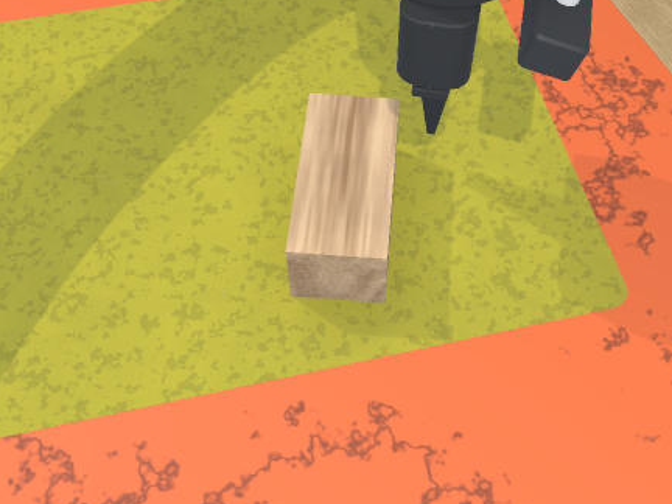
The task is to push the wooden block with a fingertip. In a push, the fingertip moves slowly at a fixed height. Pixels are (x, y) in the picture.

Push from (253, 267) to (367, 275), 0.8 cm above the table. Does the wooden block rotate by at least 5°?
Yes
